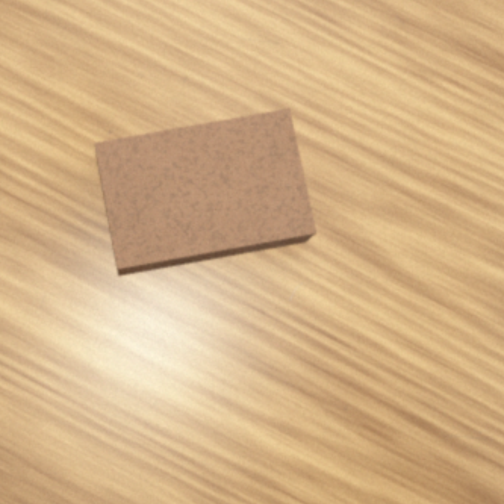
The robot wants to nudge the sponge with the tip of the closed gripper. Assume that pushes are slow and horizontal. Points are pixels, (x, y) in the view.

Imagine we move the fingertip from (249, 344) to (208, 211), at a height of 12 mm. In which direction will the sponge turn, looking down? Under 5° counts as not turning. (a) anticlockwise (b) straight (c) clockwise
b
